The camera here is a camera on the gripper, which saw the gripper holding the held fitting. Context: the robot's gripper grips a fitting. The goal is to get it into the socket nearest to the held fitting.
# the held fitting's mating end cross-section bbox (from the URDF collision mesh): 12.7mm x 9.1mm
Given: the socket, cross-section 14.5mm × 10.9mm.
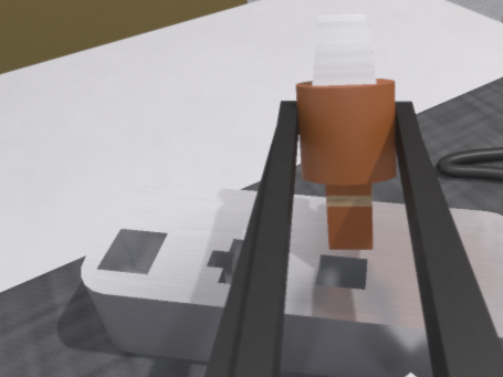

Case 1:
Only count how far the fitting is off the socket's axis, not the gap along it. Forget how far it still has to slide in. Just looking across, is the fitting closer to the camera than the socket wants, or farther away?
farther away
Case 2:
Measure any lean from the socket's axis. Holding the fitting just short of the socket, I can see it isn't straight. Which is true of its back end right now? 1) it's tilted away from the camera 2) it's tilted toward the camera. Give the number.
1
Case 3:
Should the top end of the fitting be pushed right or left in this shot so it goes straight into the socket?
Right.
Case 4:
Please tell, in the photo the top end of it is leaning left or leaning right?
left
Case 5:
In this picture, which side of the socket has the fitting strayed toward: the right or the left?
It has strayed toward the right.
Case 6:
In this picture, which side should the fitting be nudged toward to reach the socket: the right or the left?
It should be nudged toward the left.
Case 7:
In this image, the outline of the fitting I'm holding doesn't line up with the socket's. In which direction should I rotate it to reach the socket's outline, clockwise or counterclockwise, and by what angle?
Clockwise, 3°.
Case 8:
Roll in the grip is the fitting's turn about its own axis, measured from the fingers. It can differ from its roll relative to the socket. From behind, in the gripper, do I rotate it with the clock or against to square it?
against
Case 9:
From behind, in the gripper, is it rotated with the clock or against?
with
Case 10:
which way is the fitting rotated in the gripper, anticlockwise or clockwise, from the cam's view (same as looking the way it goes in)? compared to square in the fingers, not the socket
clockwise
